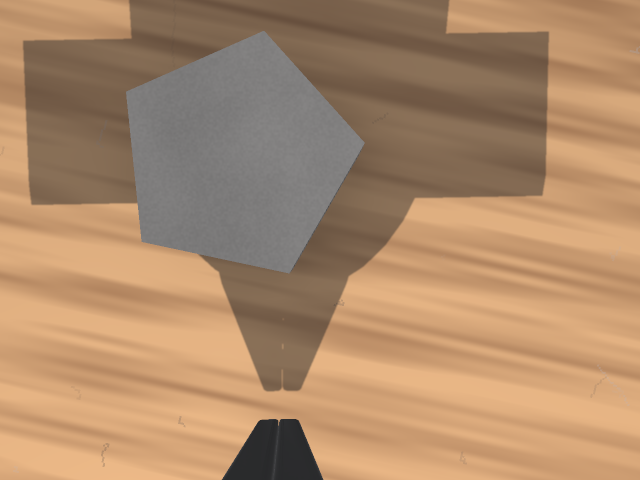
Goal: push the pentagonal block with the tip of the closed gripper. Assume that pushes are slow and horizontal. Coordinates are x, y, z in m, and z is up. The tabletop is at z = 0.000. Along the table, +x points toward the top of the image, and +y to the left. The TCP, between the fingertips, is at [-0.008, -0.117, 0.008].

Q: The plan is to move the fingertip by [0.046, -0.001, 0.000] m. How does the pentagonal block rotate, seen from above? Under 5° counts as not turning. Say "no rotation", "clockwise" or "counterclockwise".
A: counterclockwise
